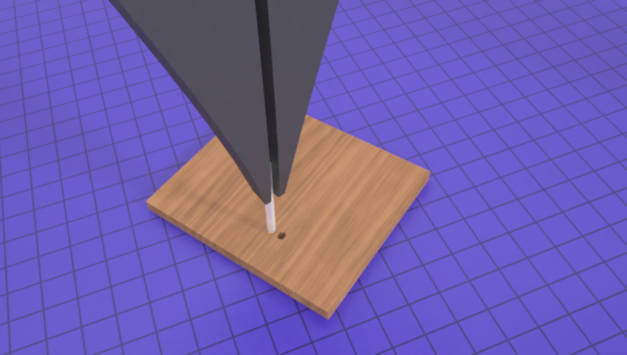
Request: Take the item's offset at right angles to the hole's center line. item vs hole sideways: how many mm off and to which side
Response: 3.0 mm, left

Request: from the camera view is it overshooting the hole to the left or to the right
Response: to the left

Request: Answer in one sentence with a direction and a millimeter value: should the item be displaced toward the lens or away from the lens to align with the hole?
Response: It should be displaced 2.1 mm toward the lens.

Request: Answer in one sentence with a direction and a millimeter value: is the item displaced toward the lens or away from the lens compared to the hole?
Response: It is displaced 2.1 mm away from the lens.

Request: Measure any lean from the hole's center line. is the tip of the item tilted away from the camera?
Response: yes

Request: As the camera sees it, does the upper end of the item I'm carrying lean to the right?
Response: Yes
